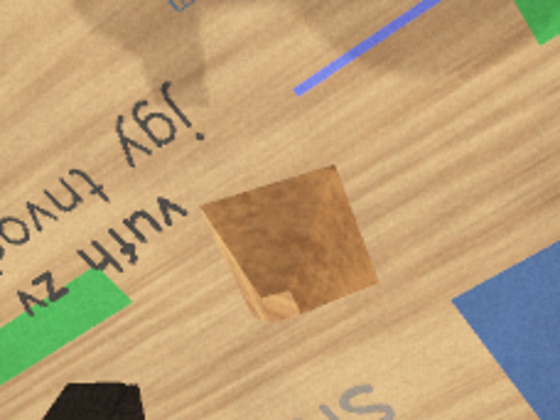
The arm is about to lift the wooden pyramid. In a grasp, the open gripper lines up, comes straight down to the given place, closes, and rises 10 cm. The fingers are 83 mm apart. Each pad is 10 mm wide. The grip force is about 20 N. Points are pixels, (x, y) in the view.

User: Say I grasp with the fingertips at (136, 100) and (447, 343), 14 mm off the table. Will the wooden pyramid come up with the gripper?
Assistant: No.
